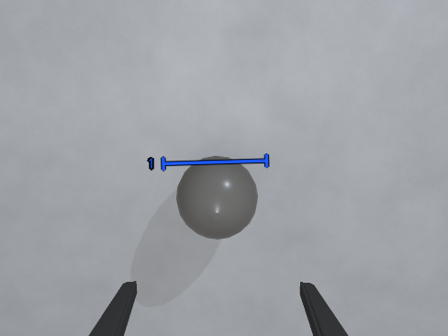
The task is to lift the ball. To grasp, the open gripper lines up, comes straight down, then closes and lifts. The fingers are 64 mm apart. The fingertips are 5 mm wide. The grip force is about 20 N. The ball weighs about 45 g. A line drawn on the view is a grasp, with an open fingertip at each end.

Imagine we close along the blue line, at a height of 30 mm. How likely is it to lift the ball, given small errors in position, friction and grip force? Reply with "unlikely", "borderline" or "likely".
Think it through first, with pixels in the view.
Open fingertips: (163, 163) and (266, 160)
Way in: clear.
The fingers overlap it by 10 mm from their tips.
They meet a corner or a slope.
That's too steep for friction to hold.
Answer: unlikely
